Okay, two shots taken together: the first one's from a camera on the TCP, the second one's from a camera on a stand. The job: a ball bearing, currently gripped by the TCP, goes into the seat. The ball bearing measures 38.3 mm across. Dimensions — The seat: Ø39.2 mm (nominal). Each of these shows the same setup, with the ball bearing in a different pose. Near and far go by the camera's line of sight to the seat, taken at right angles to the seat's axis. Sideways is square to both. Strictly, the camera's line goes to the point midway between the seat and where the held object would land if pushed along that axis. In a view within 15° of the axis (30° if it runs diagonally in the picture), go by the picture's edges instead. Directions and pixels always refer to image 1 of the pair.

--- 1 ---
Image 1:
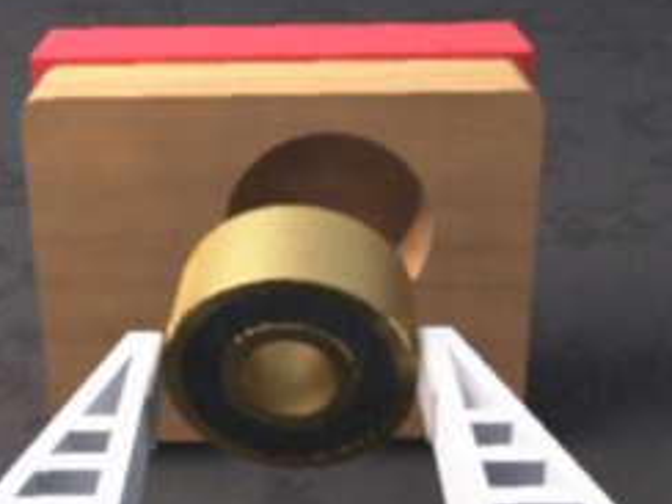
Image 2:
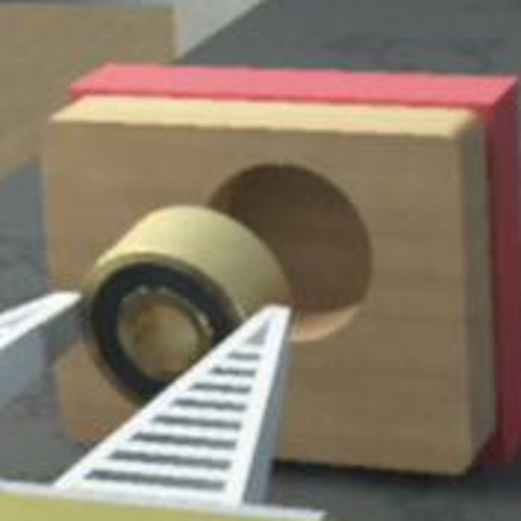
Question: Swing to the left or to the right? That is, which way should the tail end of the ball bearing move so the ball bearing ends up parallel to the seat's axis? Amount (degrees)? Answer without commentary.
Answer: 6° right

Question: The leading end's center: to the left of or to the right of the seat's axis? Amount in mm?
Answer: 6 mm left

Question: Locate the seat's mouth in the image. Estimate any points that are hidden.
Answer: (328,230)

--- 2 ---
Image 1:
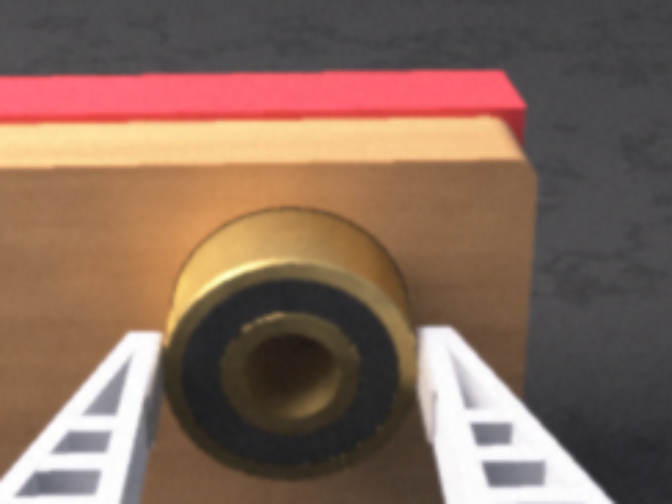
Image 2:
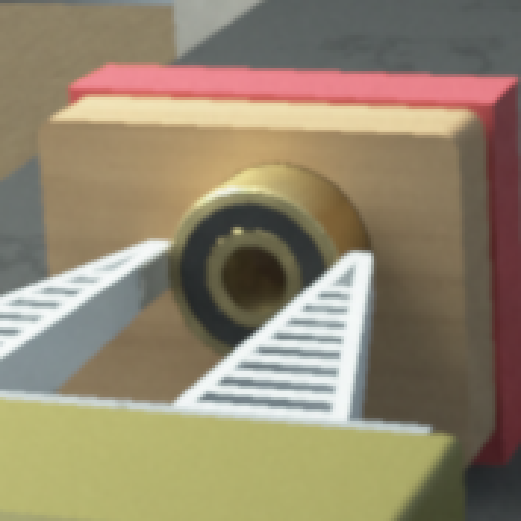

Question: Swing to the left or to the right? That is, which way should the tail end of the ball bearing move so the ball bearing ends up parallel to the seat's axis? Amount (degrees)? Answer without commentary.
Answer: 0°

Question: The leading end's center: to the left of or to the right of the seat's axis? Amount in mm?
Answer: 0 mm

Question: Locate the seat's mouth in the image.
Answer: (289,316)

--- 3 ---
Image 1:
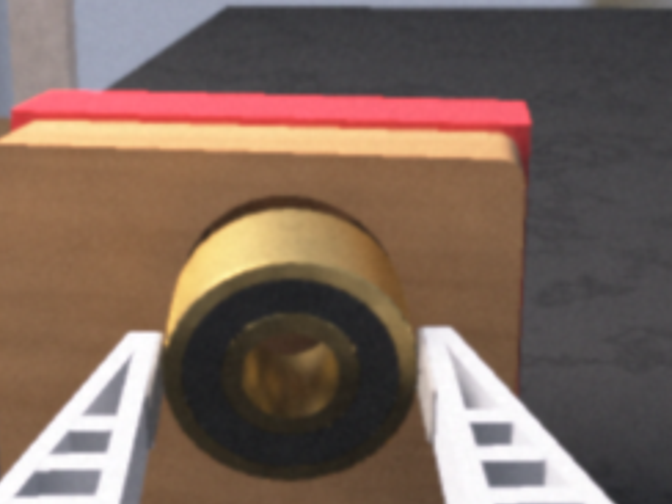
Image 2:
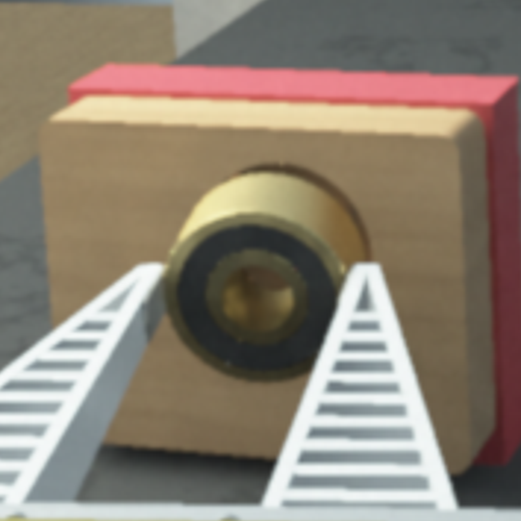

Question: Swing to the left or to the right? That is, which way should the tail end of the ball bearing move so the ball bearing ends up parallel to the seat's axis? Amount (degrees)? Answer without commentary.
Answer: 11° left

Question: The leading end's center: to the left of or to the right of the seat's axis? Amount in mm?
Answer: 1 mm right

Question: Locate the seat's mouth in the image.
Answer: (289,303)

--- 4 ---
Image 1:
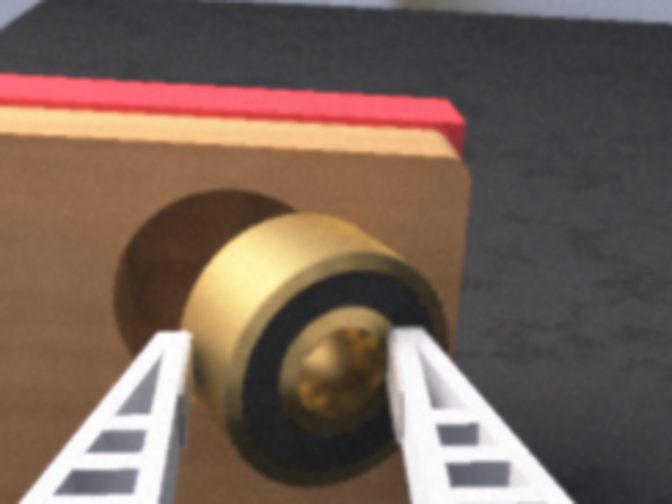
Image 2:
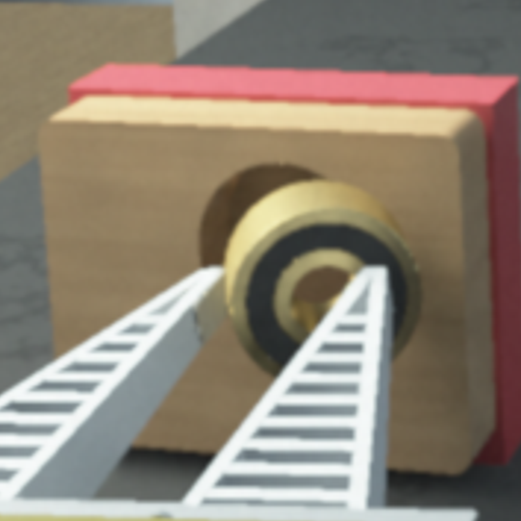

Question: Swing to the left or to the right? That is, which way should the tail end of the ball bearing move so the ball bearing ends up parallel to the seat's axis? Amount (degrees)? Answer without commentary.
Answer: 25° left

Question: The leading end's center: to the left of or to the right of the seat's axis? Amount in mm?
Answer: 10 mm right

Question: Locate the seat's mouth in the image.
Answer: (228,300)
